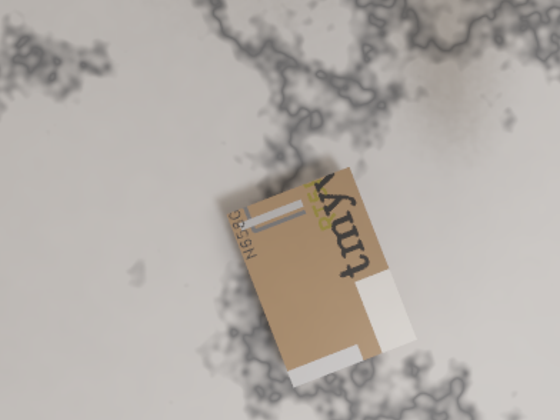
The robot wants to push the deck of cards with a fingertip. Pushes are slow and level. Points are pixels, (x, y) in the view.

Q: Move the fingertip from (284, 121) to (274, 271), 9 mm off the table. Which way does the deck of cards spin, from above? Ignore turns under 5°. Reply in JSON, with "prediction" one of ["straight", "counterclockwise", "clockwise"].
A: {"prediction": "counterclockwise"}
